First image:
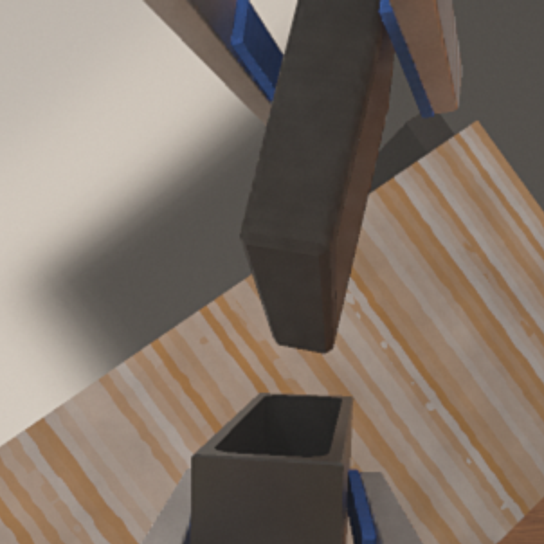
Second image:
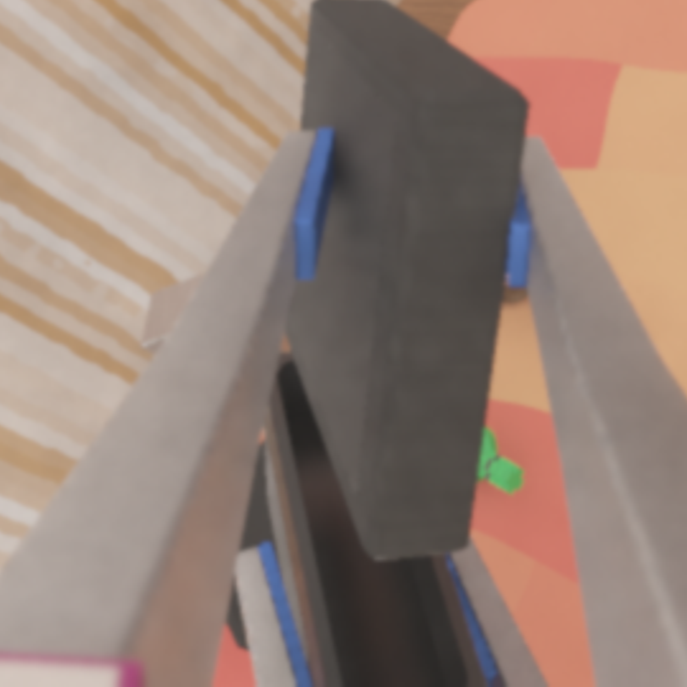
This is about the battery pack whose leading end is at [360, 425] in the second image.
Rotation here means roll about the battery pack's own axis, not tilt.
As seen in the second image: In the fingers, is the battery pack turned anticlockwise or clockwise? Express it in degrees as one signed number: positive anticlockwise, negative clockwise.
18
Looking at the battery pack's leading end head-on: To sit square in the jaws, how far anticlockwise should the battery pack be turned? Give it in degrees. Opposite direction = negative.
18
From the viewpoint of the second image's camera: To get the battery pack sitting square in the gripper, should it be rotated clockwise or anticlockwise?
clockwise
